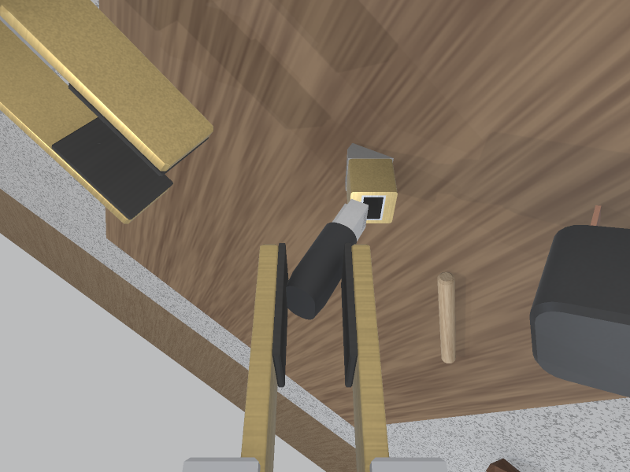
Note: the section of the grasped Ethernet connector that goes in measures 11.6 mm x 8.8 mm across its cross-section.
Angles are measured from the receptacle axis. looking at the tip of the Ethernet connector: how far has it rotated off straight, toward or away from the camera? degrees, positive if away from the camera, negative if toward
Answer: +8°

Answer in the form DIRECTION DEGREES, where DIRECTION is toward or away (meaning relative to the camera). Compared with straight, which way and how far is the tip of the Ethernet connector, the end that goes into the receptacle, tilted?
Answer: away 8

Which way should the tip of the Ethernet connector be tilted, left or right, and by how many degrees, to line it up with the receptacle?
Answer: Left, 27 degrees

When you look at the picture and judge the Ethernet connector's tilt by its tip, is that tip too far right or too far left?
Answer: The tip is too far right.

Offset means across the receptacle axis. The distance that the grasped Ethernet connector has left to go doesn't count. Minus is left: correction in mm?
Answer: 4.9 mm

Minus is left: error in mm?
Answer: -4.9 mm

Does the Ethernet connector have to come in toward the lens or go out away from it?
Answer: out

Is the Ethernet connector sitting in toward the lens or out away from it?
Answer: in

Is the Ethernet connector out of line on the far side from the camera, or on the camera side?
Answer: On the camera side, 1.1 mm.
